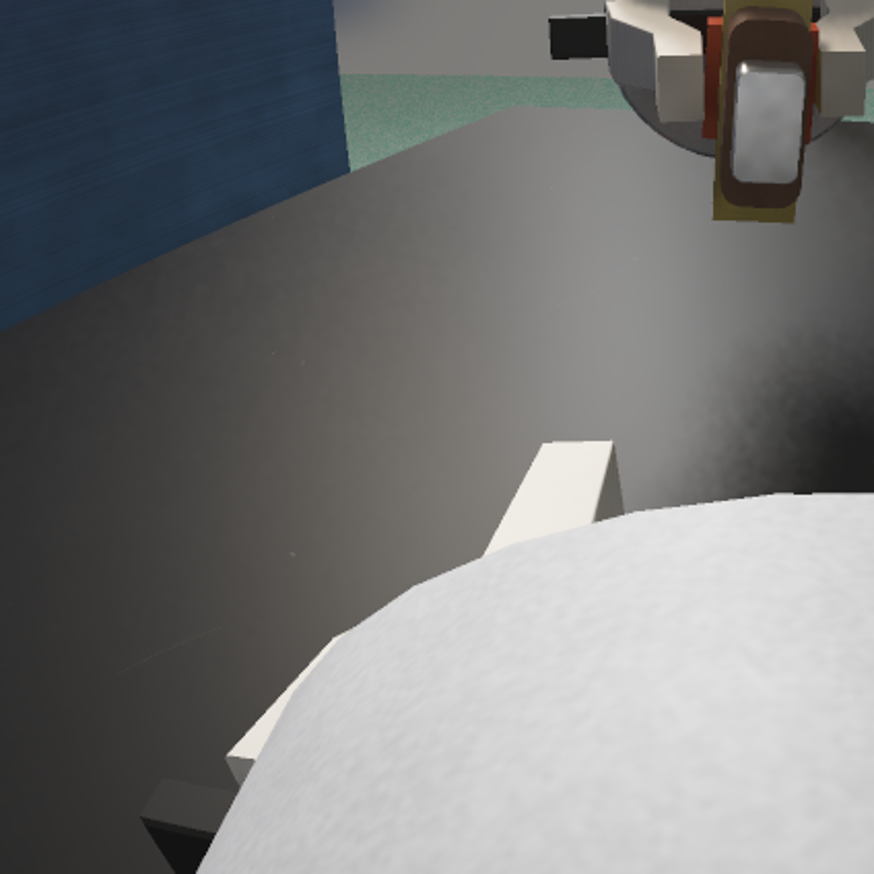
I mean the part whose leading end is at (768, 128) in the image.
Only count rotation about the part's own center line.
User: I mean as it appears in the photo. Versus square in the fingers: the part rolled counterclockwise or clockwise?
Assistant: Clockwise
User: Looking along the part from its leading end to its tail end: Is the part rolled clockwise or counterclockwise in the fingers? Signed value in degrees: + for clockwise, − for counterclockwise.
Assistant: 4.4
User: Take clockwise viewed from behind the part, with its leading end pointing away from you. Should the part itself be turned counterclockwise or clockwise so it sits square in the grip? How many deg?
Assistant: Clockwise, 4.4°
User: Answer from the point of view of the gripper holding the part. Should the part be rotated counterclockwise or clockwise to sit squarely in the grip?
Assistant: Clockwise
